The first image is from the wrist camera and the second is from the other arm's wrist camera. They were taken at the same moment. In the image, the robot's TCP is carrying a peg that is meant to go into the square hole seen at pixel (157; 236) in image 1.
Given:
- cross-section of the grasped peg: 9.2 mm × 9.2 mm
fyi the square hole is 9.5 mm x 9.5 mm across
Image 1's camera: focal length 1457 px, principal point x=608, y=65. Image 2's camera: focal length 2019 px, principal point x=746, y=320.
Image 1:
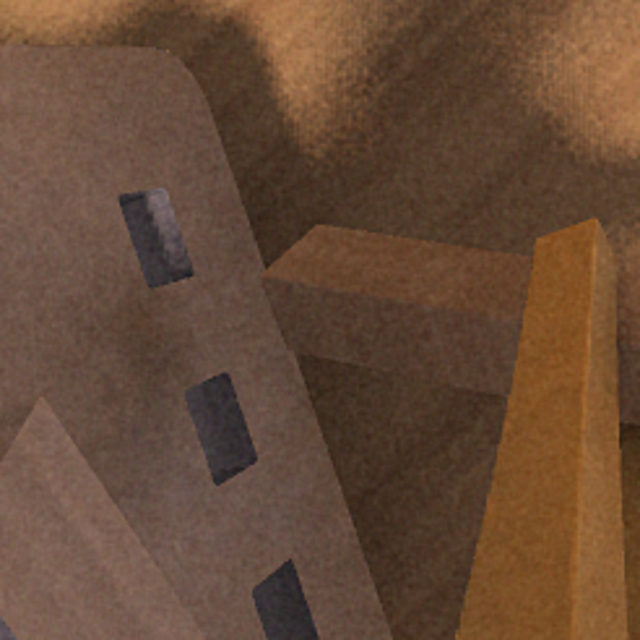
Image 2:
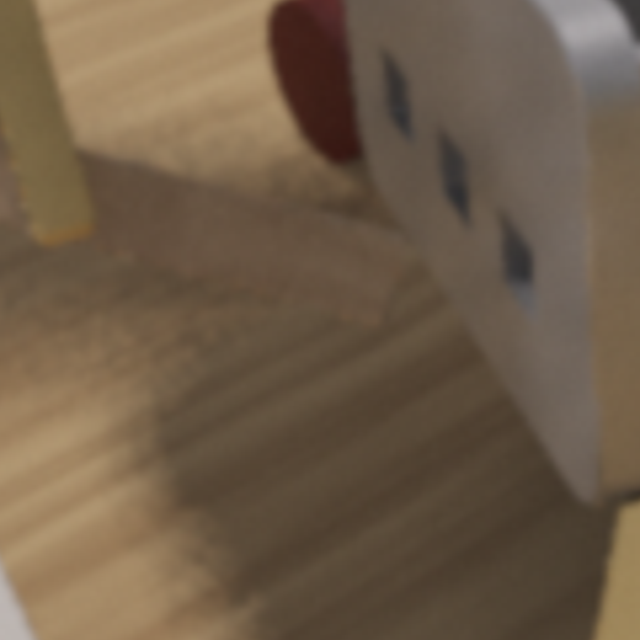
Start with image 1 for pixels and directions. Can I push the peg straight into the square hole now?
No. Swing the peg's back end 22° toward the top of the picture and 23° away from the viewer, pivoting on its tip. Twist it 25° clockwise, as seen from its back end. Shift the peg 9.5 mm toward the top of the picture and 4.3 mm toward the viewer. Then guide it straight in.
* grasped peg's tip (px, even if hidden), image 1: x=299, y=285
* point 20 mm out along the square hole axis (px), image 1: x=337, y=167
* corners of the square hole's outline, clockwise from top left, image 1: x=116, y=195, x=165, y=186, x=195, y=275, x=148, y=289
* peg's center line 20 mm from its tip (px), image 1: x=460, y=315
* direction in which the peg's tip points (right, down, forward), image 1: [-0.85, -0.06, 0.52]
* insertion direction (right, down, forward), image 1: [-0.92, 0.35, 0.18]
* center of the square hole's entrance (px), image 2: x=517, y=266
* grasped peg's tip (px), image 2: x=395, y=281
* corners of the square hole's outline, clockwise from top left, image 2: x=498, y=204, x=532, y=250, x=537, y=328, x=504, y=280
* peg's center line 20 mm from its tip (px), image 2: x=206, y=228
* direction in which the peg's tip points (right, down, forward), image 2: [0.93, 0.27, 0.23]
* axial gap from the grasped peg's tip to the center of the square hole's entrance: 10.4 mm
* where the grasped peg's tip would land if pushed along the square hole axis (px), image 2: x=488, y=257
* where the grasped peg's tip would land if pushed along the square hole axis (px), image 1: x=209, y=319
